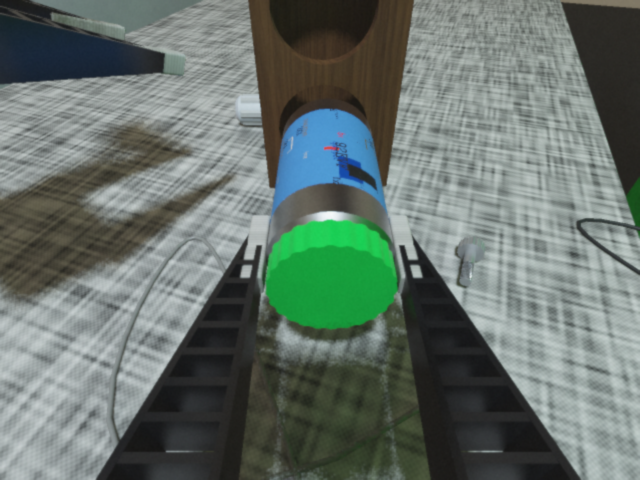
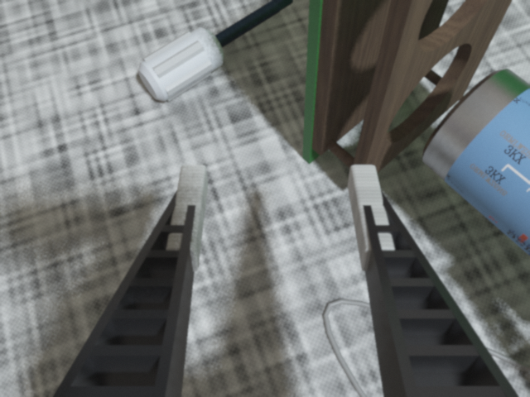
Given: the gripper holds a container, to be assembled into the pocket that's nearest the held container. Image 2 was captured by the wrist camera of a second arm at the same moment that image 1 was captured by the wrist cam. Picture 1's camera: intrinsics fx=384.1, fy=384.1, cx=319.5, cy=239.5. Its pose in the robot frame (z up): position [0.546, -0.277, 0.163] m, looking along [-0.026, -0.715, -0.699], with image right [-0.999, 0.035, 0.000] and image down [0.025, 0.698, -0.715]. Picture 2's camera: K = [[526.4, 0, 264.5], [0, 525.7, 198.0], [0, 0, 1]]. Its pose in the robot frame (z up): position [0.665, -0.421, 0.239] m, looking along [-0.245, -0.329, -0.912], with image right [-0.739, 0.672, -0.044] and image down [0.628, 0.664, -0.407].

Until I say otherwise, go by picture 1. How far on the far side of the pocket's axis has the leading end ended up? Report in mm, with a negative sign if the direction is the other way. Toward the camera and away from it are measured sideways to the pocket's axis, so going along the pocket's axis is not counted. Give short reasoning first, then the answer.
Picture 1: leading end at (327, 140), pocket at (323, 128)
Picture 2: leading end at (461, 115), pocket at (428, 96)
Let g be the gap along the axis, d the offset away from picture 1's camera, and s the offset to the right in picture 1
s ≈ 1.5 mm
In picture 1 it looks 5.9 mm out along the axis: 0.47 g + 0.88 d - 0.01 s = 5.9
In picture 2 it looks 14.9 mm out along the axis: 0.97 g + 0.2 d + 0.12 s = 14.9
Solving: g = 15.5 mm, d = -1.6 mm
So: -1.6

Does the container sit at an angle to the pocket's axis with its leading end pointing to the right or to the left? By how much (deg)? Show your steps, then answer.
Leading end at (327, 140)
50 mm back along its center line: (328, 197)
If it were straight, that would be at (332, 198)
The difference has a component of 3.9 px to the left
At about 2.29 px/mm, that's 3.9 / 2.29 = 1.7 mm
Its rear end leans asin(1.7 / 50) = 2° that way, so its leading end points to the right
So: 2° right
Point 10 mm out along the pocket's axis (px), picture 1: (324, 137)
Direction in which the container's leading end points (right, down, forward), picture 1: [0.00, -0.69, 0.72]
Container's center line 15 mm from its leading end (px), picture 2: (491, 139)
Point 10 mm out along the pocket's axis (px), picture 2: (447, 111)
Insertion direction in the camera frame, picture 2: [-0.67, -0.66, 0.33]
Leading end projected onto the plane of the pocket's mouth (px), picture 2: (431, 91)
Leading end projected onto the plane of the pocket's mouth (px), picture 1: (325, 125)

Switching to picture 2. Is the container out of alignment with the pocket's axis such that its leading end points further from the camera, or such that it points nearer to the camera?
Further
